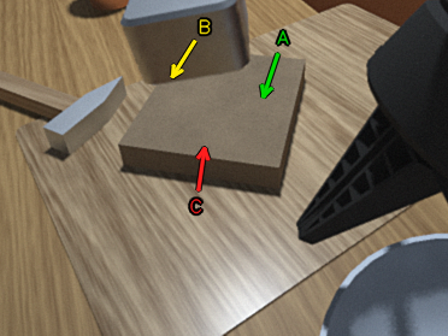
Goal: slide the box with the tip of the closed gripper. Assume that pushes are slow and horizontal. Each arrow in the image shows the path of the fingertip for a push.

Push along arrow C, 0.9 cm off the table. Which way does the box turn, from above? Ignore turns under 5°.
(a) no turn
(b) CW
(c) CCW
a
